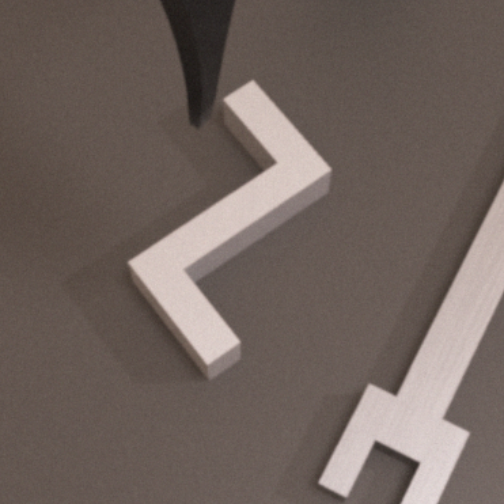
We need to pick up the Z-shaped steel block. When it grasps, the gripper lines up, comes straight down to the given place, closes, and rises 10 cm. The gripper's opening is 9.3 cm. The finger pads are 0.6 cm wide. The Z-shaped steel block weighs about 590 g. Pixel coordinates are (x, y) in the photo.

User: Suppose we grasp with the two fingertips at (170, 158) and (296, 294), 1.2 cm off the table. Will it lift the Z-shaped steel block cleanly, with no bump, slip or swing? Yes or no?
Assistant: Yes
